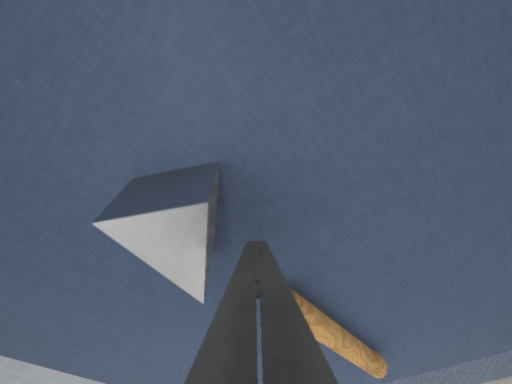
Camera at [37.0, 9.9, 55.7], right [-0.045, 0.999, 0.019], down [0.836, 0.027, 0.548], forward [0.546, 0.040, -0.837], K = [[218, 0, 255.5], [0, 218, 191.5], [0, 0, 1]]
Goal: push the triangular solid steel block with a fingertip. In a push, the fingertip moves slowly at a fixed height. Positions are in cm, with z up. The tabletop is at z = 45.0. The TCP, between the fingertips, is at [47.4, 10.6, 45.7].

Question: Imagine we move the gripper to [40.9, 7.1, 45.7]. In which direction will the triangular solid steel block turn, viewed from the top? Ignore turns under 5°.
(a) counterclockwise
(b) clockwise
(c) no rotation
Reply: a

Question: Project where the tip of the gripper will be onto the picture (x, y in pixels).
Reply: [189, 145]

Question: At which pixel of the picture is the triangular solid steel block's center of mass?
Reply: [182, 223]

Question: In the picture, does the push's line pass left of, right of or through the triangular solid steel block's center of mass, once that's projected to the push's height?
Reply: Right of it

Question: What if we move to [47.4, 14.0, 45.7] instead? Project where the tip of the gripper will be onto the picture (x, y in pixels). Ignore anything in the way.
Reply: [308, 243]

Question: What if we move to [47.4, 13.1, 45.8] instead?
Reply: [296, 244]

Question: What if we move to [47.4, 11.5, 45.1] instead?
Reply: [270, 235]

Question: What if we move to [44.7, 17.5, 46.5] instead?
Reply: [382, 220]
